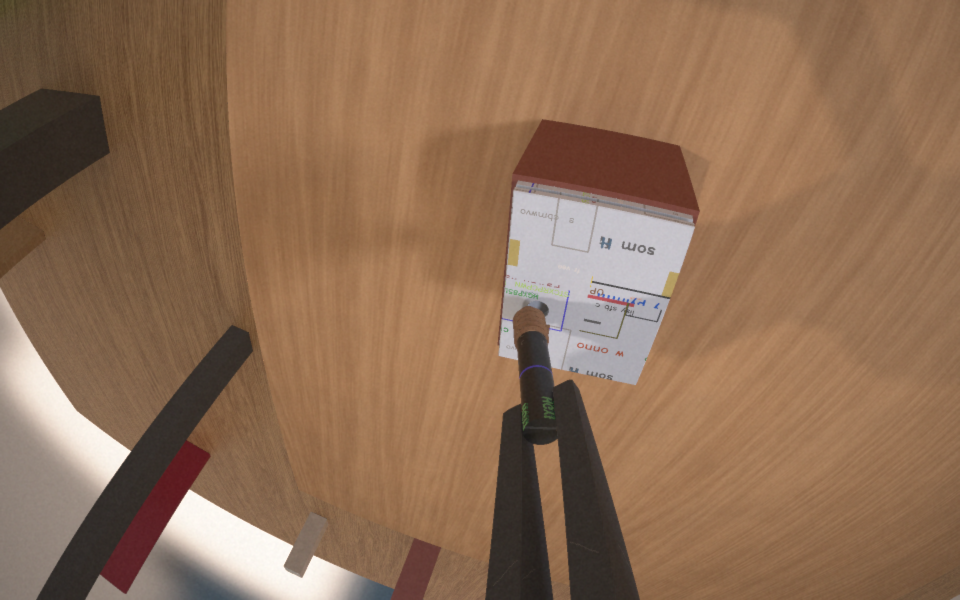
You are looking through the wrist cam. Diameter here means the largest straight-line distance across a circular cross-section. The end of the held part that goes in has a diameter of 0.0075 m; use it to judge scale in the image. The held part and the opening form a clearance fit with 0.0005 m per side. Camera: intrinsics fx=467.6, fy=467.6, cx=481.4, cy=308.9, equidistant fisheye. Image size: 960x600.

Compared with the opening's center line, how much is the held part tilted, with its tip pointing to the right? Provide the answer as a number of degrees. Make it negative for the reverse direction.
-12

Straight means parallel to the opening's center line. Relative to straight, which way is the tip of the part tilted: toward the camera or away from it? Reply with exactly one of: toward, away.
away

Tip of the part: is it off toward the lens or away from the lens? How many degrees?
Away from the lens, 13°

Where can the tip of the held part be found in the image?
(528, 313)

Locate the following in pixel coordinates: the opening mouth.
(537, 309)

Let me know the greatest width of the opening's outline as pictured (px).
22 px

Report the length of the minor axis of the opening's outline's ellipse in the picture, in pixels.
17 px

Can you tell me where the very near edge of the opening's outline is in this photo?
(540, 301)

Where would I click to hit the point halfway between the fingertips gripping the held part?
(540, 398)

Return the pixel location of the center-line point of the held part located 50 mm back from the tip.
(538, 400)

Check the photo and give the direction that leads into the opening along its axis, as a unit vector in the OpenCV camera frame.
[0.26, -0.63, 0.73]

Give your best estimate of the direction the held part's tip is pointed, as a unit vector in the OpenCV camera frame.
[0.02, -0.50, 0.86]

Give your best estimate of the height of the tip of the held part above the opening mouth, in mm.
4 mm

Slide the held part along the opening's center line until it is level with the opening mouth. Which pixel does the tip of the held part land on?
(530, 307)
